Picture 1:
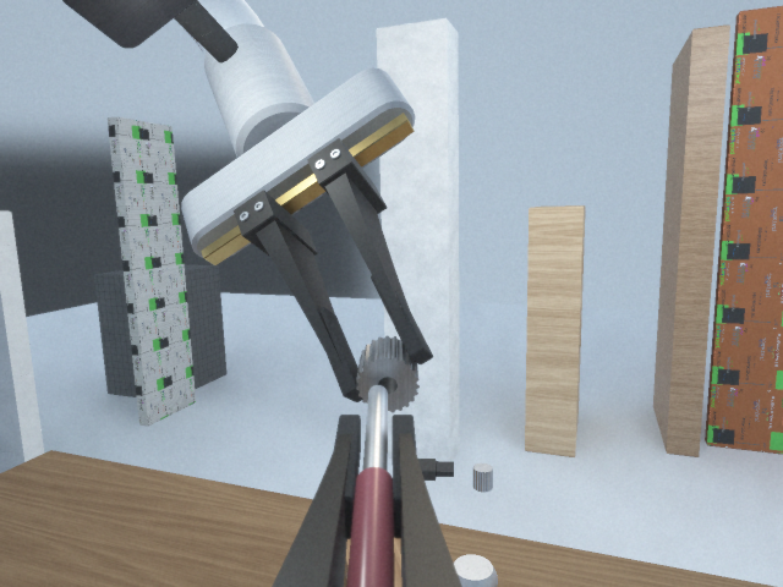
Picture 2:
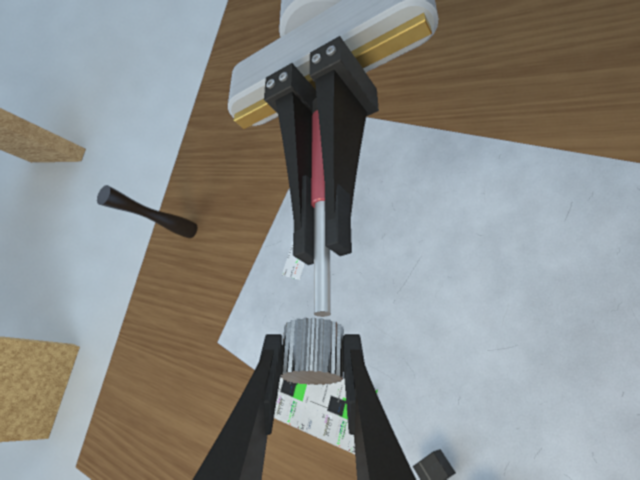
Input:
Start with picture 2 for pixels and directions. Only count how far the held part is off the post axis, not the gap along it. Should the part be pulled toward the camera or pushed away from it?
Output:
pulled
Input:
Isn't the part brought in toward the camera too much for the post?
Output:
No
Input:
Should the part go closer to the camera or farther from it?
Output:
Closer
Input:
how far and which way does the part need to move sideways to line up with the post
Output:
3 mm right
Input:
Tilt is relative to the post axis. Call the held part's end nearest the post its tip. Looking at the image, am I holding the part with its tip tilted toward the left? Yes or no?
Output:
No
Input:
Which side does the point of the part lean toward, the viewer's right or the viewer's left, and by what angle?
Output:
The viewer's right, 2.0°
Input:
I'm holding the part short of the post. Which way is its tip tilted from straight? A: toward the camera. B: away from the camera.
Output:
B
